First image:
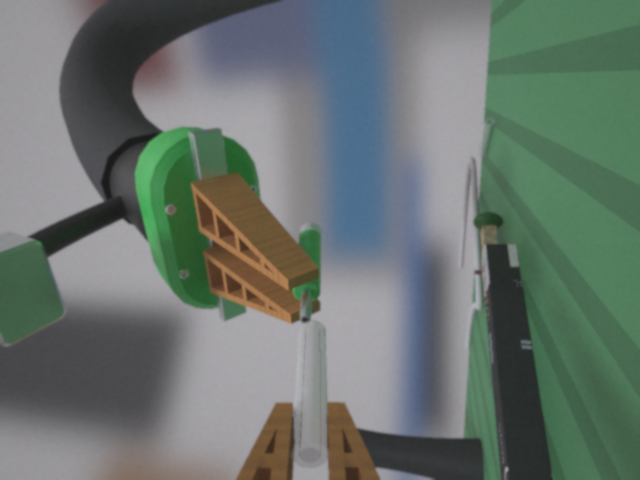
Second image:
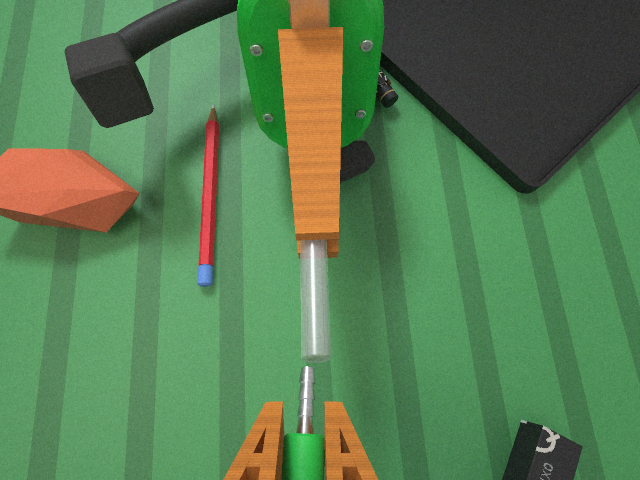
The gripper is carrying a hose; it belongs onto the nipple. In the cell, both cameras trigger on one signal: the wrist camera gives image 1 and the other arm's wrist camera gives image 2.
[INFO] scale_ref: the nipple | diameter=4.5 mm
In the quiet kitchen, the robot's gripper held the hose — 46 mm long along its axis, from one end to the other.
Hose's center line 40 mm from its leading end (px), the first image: [310, 433]
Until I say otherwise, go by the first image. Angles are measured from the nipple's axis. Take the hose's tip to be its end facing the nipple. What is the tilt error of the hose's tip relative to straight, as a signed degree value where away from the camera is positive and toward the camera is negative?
+3.6°
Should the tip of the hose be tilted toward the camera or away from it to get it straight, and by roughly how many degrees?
Toward the camera, 3.6°
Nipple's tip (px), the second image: [307, 368]
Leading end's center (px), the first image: [312, 330]
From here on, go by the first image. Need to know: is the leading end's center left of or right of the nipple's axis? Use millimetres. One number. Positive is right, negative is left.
+2.7
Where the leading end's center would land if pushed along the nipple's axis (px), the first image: [313, 324]
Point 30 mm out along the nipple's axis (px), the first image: [300, 391]
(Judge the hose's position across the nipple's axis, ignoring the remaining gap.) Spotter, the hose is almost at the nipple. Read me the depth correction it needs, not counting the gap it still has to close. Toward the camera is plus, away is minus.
+1.9 mm
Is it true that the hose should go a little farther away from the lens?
No
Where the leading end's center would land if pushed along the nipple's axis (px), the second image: [315, 370]
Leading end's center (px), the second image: [316, 359]
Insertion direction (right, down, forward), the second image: [-0.04, 0.87, -0.50]
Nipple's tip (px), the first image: [305, 319]
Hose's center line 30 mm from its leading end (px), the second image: [314, 262]
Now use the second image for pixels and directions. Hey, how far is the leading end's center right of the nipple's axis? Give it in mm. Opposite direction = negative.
+2.2
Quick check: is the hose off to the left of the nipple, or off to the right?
It's off to the right.
